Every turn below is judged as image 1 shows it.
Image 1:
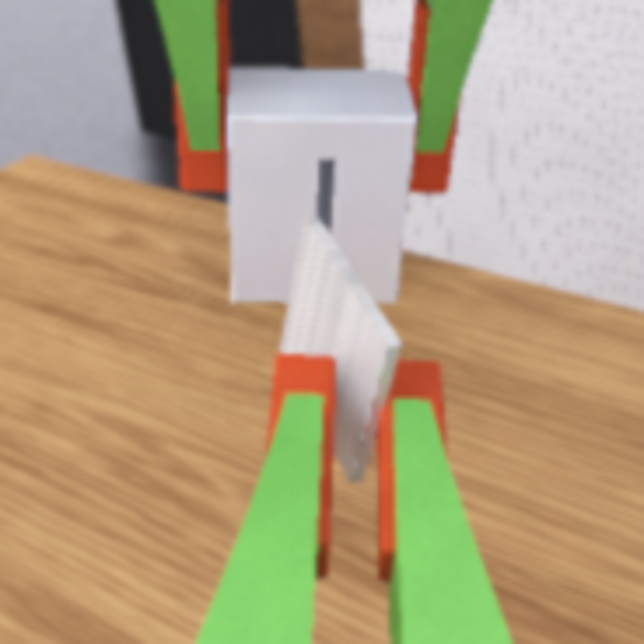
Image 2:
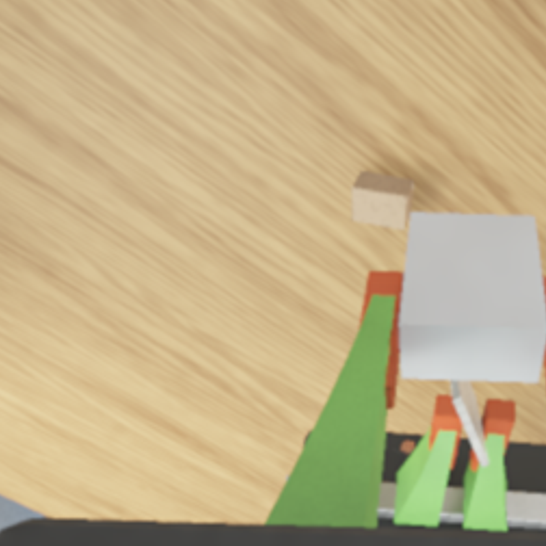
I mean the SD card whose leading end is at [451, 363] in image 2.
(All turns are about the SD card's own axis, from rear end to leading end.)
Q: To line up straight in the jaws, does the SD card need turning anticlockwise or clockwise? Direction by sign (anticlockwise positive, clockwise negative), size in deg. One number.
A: 8.5
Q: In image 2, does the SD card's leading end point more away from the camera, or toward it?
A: Toward
